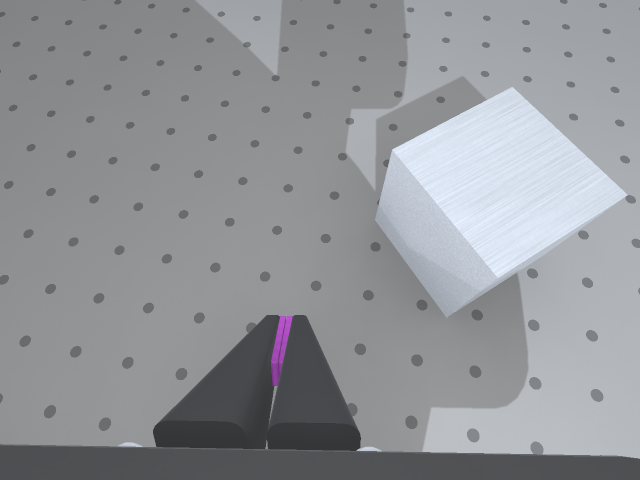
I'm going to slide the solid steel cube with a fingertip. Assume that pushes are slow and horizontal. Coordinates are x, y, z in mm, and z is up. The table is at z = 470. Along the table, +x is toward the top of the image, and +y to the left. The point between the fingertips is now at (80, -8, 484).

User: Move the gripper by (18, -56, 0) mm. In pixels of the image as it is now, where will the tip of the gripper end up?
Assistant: (485, 263)

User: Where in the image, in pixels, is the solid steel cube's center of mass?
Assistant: (477, 209)

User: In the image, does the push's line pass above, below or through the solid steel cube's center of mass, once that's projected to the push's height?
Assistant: Below it

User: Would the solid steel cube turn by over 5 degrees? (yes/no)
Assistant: yes
